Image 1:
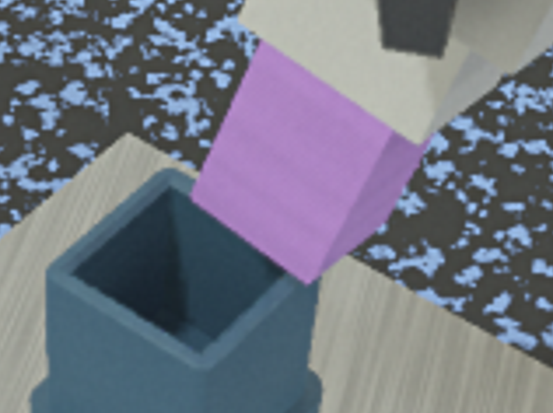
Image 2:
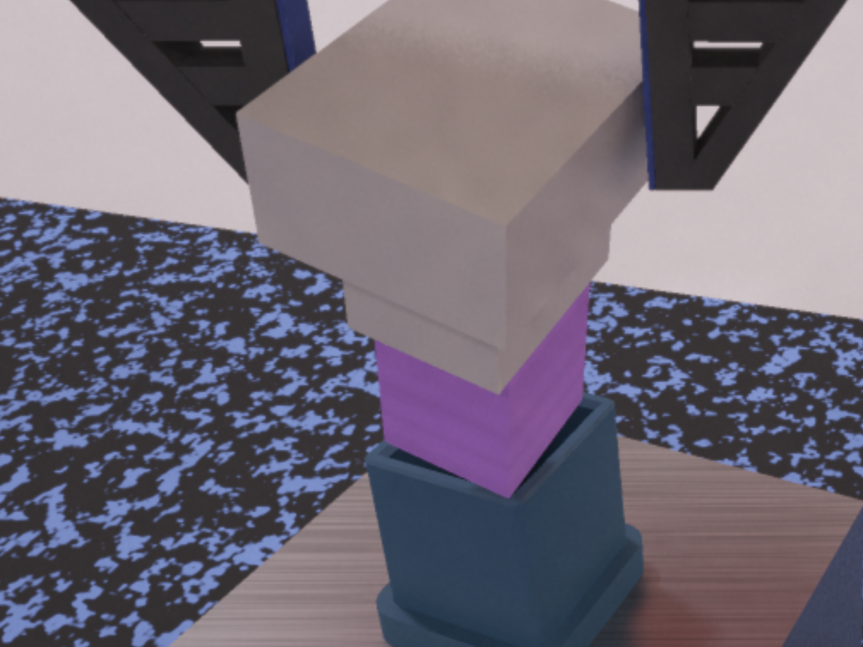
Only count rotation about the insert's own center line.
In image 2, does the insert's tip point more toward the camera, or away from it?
Away

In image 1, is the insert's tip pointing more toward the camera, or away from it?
Away

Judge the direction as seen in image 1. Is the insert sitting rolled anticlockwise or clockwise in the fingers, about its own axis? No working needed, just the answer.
Clockwise

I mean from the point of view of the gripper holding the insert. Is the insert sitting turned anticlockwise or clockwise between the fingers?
Clockwise
